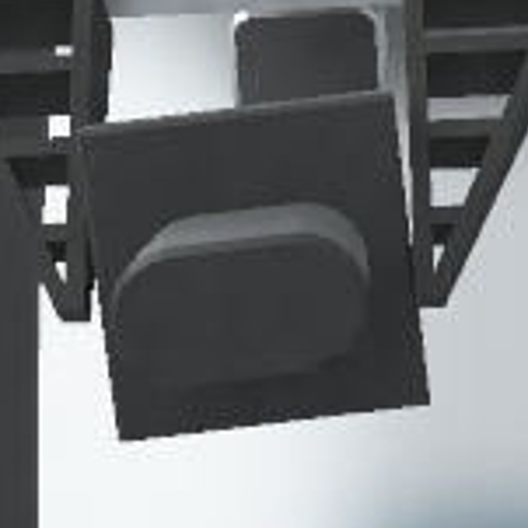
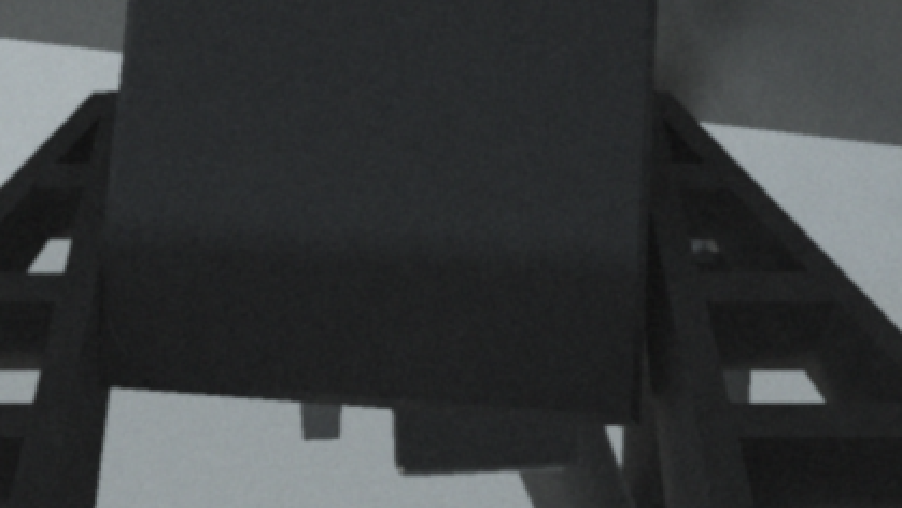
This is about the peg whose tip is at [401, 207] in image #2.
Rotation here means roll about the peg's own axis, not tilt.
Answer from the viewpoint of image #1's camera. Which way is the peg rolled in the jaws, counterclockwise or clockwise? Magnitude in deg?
4 degrees counterclockwise
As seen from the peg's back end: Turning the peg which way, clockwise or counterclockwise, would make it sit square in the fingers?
counterclockwise
